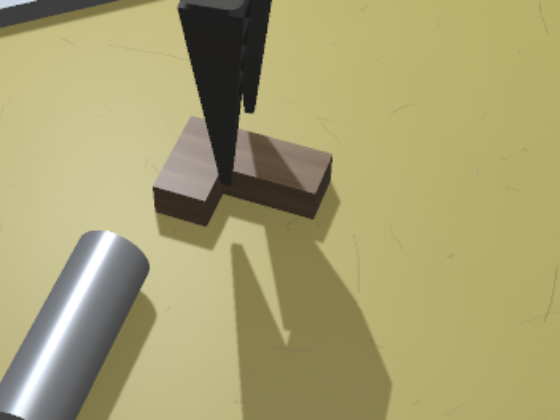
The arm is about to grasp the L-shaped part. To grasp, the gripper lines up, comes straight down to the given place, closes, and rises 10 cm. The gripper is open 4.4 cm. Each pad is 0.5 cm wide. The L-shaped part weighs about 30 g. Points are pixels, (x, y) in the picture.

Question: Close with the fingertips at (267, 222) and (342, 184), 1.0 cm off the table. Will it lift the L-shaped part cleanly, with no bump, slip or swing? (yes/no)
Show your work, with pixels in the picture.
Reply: Way in: clear.
The fingers overlap it by 0.9 cm from their tips.
They only catch its edge, so the first finger pushes it aside.
Answer: no
